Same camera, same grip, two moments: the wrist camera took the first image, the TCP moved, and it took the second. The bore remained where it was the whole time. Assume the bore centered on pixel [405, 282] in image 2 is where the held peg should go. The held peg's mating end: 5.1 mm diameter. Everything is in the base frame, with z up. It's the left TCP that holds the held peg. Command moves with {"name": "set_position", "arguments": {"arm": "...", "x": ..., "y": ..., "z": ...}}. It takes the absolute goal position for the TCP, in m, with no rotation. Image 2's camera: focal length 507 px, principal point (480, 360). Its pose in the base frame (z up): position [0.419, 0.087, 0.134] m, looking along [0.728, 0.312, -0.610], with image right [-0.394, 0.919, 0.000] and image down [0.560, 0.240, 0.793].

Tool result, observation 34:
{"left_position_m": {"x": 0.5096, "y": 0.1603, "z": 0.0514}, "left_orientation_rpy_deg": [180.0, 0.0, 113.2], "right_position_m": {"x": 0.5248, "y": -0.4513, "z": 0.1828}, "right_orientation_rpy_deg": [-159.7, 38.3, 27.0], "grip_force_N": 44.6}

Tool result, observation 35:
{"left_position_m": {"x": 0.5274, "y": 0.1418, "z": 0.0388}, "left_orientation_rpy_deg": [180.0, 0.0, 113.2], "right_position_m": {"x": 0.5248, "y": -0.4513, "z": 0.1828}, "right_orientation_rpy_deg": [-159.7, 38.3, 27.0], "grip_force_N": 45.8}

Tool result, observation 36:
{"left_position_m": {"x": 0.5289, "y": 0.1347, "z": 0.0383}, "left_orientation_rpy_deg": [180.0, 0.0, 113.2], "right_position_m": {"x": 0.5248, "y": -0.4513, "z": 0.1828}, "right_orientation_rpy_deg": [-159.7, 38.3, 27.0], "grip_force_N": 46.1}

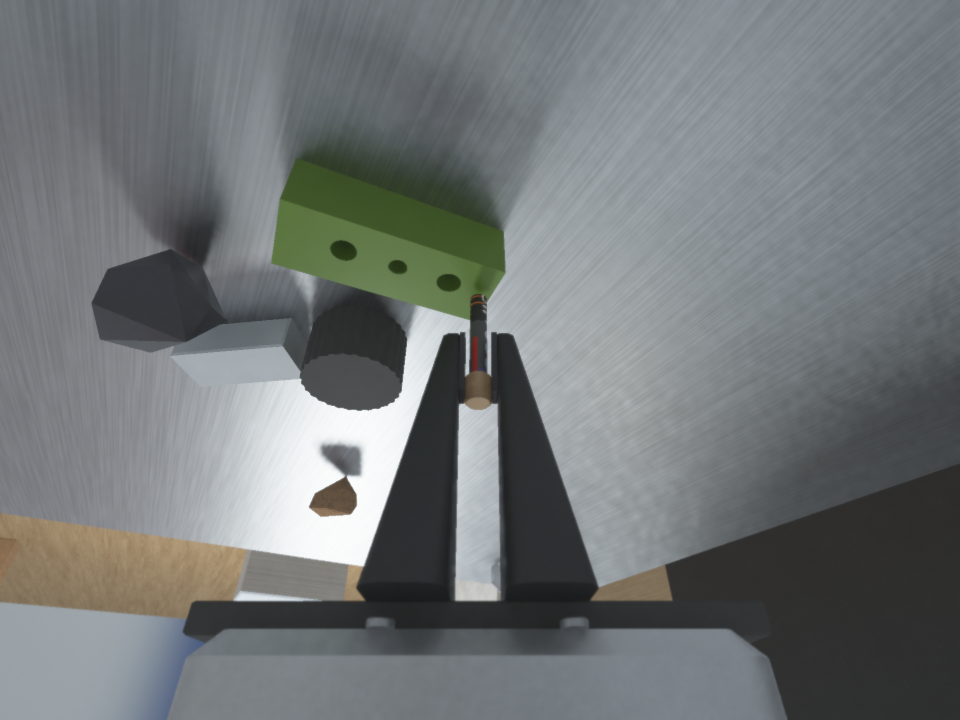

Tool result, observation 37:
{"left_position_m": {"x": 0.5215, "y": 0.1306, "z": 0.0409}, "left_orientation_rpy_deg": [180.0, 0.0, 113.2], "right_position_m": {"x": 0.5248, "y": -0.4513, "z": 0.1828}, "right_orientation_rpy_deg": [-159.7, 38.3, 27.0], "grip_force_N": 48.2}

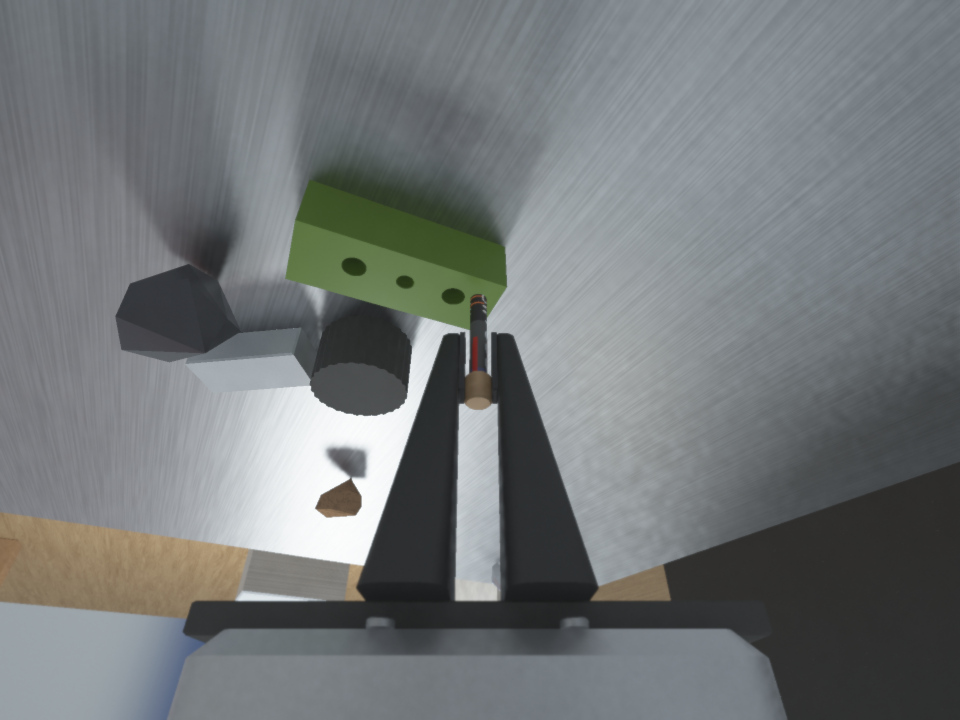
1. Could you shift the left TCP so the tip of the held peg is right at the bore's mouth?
{"name": "set_position", "arguments": {"arm": "left", "x": 0.5276, "y": 0.1086, "z": 0.0364}}
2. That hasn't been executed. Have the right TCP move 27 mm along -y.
{"name": "set_position", "arguments": {"arm": "right", "x": 0.5248, "y": -0.4783, "z": 0.1828}}
